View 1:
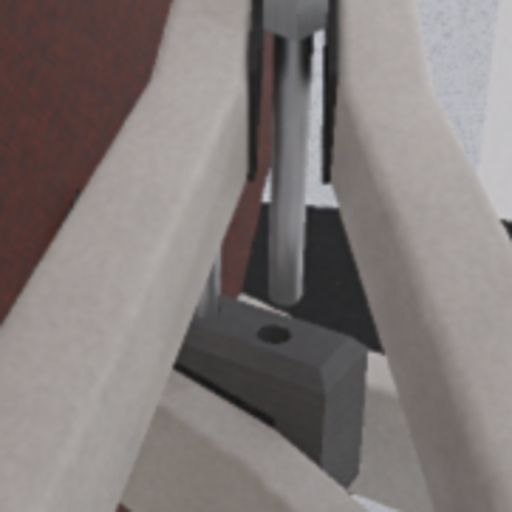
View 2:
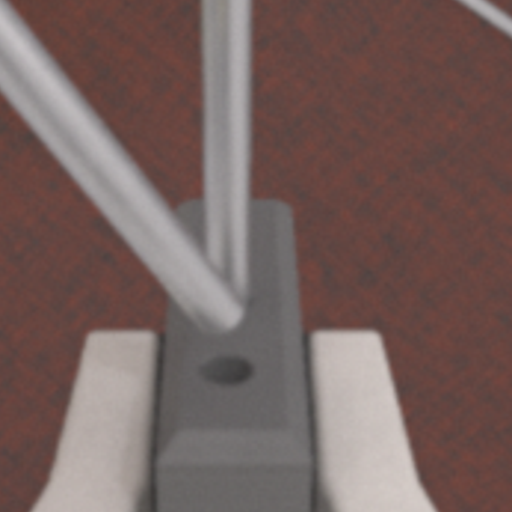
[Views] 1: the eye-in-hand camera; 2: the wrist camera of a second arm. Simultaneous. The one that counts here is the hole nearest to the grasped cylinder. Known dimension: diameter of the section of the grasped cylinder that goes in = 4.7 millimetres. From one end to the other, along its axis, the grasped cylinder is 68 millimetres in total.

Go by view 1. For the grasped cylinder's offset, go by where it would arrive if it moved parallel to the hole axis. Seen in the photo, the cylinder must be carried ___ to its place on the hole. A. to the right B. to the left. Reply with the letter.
B
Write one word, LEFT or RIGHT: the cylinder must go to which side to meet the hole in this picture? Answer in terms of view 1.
LEFT
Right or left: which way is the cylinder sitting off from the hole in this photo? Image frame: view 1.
right
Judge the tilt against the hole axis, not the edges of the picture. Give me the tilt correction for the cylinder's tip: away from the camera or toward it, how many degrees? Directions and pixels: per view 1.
Toward the camera, 32°
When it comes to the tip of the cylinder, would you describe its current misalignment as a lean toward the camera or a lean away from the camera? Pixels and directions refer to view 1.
Away
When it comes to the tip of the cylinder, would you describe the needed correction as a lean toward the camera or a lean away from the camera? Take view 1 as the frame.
Toward
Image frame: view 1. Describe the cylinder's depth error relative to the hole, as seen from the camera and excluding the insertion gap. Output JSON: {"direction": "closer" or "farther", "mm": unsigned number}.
{"direction": "closer", "mm": 0.9}
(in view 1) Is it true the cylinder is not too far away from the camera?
Yes
